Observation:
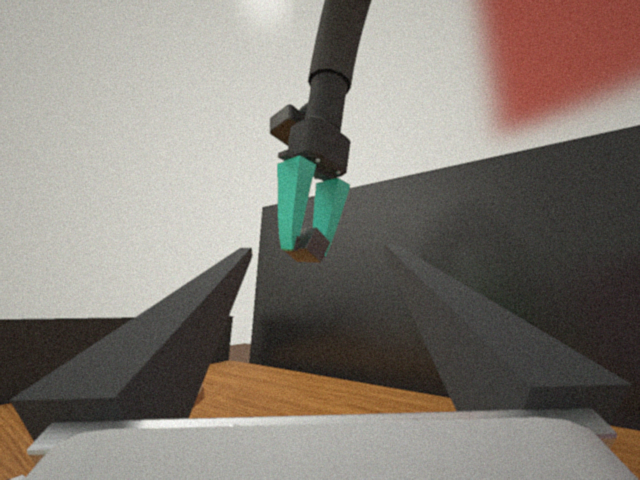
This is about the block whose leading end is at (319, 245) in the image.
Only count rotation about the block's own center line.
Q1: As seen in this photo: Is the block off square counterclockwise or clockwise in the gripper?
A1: clockwise
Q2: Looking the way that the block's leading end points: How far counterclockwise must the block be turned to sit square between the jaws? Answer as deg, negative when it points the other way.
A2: -25
